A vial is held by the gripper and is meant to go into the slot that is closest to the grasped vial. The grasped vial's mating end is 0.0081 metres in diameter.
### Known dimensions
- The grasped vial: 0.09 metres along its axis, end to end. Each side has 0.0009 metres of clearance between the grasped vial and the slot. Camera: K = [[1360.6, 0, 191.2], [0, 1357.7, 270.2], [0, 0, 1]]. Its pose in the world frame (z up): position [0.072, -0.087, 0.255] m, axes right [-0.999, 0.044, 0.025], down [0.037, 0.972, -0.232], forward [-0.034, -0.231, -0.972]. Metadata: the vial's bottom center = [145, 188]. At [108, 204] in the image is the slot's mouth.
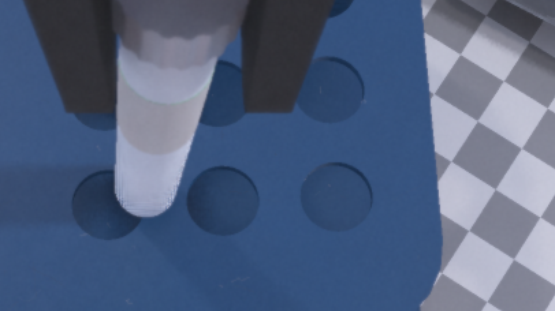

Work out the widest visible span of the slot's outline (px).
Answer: 73 px

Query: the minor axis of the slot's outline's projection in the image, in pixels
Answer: 70 px

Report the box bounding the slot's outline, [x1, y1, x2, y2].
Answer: [71, 170, 144, 239]

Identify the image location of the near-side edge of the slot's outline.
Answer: [110, 239]

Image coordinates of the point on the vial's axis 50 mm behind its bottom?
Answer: [159, 101]

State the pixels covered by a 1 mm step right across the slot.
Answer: 7.4

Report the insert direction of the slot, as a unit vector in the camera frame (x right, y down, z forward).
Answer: [-0.02, 0.23, 0.97]

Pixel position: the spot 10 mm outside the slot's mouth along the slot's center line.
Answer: [105, 182]

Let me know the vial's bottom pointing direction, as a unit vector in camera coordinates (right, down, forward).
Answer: [-0.06, 0.11, 0.99]

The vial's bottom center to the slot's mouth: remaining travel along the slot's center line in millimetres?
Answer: 3.6 mm

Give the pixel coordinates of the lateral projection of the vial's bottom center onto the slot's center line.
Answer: [107, 197]

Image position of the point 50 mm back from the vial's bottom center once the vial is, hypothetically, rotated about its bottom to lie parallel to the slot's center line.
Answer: [141, 38]

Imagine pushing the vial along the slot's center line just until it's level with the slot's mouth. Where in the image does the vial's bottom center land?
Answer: [145, 195]

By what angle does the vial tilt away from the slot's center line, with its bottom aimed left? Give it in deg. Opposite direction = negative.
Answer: 1.5

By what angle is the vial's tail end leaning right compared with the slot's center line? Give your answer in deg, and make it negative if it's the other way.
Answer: 1.5

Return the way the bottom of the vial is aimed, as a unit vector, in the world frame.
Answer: [0.03, -0.13, -0.99]

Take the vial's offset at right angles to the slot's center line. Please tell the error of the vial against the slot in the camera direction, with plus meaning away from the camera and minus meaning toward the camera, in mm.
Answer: +0.9 mm

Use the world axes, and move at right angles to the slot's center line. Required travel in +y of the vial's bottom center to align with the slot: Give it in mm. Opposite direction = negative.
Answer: 1.1

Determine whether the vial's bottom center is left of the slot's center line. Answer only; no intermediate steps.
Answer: No

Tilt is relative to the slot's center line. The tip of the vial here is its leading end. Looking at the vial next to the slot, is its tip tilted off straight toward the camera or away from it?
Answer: Its tip is tilted off away from the camera.

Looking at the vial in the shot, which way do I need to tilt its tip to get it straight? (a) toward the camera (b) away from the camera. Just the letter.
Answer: a
